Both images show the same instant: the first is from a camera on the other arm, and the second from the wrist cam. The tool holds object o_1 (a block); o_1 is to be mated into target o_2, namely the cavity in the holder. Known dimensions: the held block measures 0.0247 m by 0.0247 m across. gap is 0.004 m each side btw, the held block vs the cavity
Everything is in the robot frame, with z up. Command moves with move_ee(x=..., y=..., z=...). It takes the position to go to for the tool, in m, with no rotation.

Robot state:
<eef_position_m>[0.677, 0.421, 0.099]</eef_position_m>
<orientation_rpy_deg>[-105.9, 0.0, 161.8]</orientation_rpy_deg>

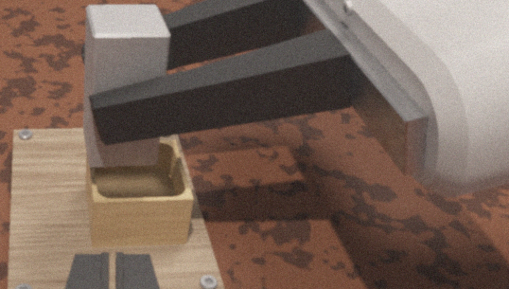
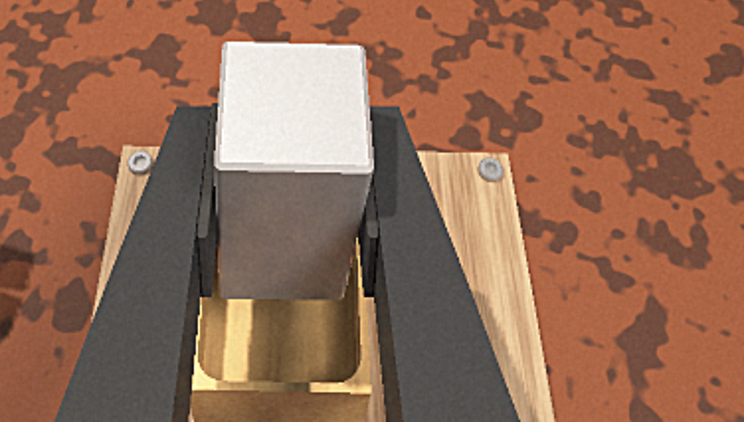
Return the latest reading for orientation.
[-105.9, 0.0, 161.8]

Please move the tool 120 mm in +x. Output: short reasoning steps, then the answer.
Now at [0.677, 0.421, 0.099]
Move by [0.120, 0.000, 0.000]
x: 0.677 + 0.120 = 0.797
y: 0.421 + 0.000 = 0.421
z: 0.099 + 0.000 = 0.099
So: move_ee(x=0.797, y=0.421, z=0.099)
